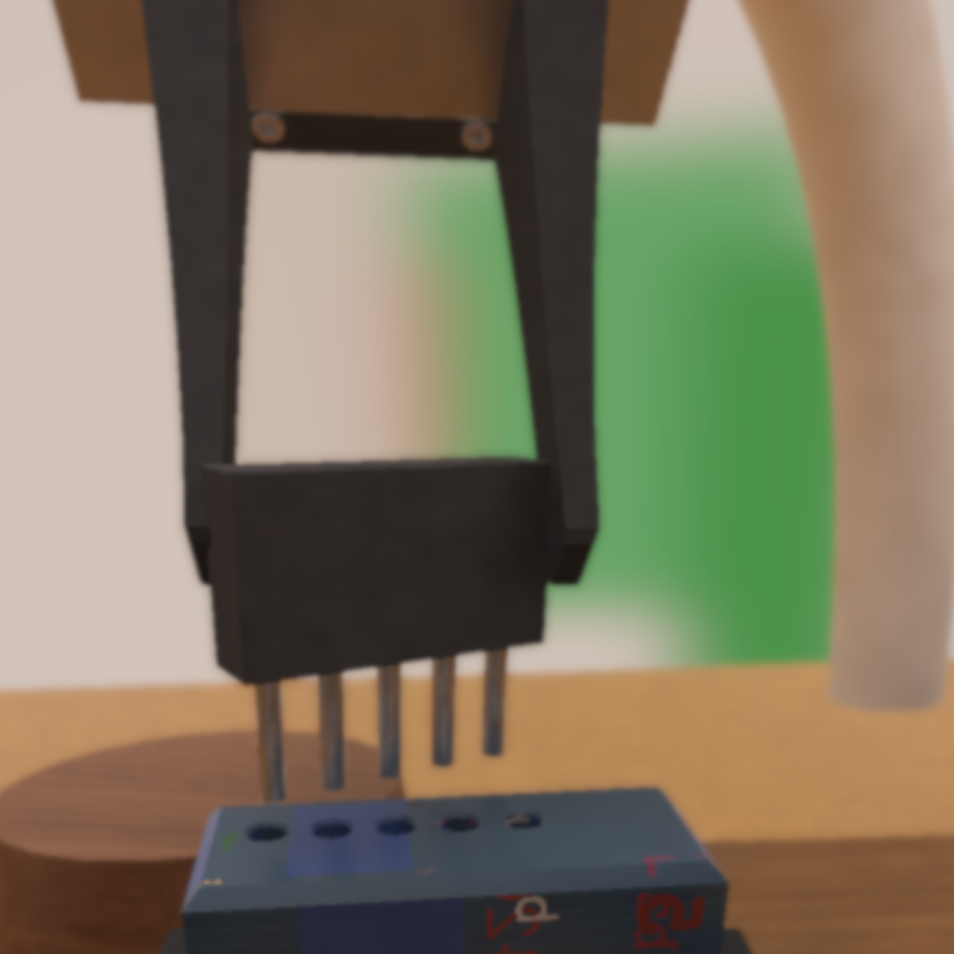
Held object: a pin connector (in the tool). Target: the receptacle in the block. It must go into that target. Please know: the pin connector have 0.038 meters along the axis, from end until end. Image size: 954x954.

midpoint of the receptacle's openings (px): (396, 825)
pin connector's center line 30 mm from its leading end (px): (388, 536)
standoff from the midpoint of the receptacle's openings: 4.2 mm
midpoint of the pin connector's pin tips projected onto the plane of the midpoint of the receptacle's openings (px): (390, 803)
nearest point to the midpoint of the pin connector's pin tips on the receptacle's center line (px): (395, 794)
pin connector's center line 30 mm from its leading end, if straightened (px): (380, 537)

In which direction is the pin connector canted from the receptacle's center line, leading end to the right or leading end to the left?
left

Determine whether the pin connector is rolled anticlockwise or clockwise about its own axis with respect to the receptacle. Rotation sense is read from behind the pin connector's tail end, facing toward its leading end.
anticlockwise

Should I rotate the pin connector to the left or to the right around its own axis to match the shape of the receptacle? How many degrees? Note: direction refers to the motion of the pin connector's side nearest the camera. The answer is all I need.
left, 26.3°

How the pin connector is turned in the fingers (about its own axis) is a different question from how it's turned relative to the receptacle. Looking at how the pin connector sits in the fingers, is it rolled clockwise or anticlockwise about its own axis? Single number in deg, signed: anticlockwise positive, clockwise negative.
26.3

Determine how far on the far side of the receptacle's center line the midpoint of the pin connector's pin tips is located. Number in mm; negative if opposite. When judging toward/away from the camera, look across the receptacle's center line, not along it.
6.4

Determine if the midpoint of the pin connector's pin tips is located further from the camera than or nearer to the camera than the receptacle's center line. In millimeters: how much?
further, 6.4 mm

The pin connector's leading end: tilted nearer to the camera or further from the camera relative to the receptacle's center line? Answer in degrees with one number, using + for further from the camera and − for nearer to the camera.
-1.4

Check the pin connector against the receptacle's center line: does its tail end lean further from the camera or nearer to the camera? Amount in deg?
further, 1.4°
